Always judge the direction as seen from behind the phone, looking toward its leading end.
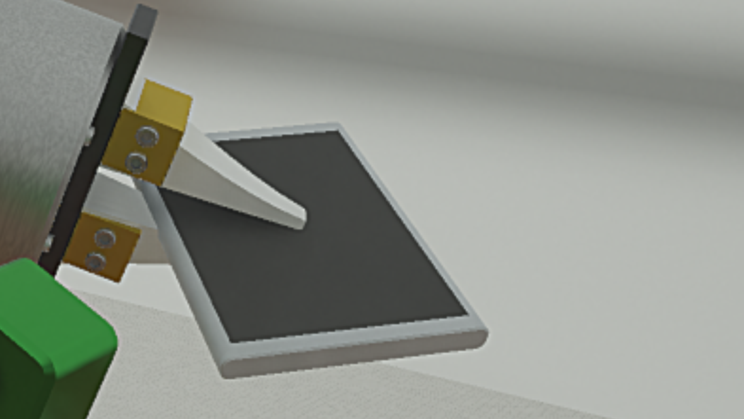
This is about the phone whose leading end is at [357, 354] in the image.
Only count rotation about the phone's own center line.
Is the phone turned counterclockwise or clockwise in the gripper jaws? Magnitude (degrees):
16 deg clockwise
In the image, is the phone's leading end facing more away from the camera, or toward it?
toward
